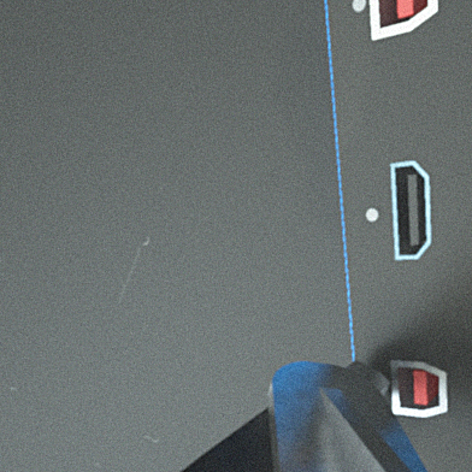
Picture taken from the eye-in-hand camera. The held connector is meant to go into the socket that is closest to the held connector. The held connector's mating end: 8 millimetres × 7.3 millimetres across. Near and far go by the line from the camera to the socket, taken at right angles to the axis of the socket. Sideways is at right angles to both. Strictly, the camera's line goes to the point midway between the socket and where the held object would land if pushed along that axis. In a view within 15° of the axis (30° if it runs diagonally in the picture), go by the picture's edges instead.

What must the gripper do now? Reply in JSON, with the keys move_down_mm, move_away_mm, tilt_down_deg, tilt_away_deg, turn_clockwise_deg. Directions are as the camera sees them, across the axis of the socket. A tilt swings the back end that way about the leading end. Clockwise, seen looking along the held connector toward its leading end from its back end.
{"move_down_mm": 6.6, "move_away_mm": -5.5, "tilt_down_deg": 0, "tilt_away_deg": 0, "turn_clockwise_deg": -24}
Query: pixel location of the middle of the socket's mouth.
[418, 389]
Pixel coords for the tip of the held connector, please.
[367, 385]
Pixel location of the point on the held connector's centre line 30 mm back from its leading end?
[284, 454]
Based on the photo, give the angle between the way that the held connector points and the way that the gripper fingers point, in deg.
40 degrees
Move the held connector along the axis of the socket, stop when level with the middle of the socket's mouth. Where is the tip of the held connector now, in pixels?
[373, 380]
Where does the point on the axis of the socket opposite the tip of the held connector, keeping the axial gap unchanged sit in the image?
[413, 394]
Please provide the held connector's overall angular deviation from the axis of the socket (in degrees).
0 degrees
